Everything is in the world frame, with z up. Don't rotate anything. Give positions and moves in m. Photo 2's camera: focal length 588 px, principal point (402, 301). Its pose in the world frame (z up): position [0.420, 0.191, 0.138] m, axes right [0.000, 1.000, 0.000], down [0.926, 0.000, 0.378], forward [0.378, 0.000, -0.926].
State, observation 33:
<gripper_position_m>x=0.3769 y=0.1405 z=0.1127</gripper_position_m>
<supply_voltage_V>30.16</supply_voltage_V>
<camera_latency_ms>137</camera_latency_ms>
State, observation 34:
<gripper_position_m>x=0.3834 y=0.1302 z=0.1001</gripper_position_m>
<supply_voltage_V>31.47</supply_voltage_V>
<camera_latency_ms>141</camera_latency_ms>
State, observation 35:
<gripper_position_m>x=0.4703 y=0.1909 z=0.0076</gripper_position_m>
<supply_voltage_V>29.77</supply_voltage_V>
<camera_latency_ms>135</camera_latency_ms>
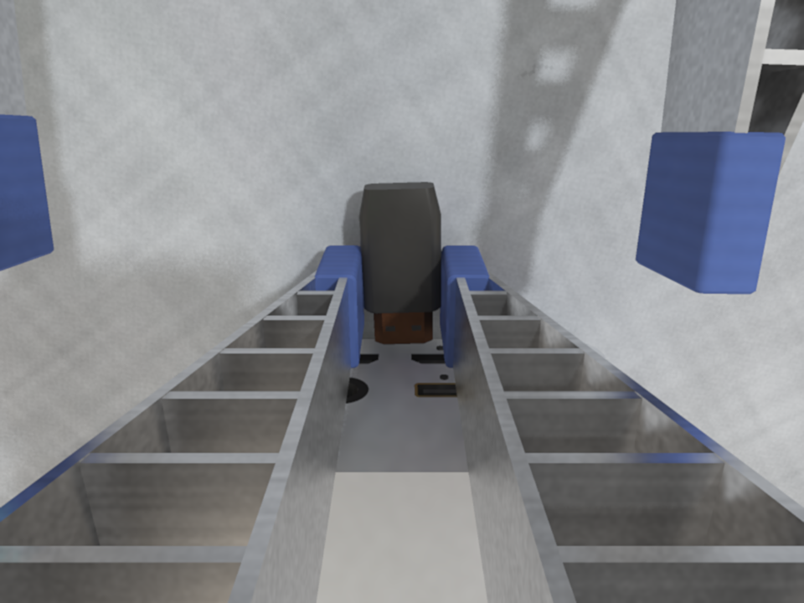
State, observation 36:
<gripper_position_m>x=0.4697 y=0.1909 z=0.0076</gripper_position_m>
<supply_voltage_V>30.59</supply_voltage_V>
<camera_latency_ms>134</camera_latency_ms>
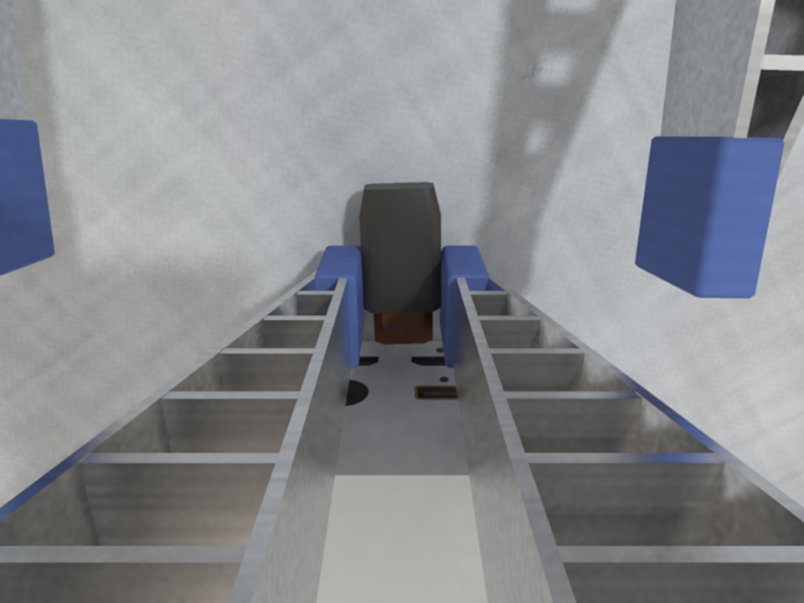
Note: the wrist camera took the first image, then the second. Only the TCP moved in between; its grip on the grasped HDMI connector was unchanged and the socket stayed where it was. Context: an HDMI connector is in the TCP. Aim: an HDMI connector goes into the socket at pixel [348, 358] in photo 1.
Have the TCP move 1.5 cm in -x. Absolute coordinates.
x=0.4547 y=0.1909 z=0.0076
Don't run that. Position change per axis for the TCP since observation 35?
x=-0.0006 y=0.0000 z=0.0000
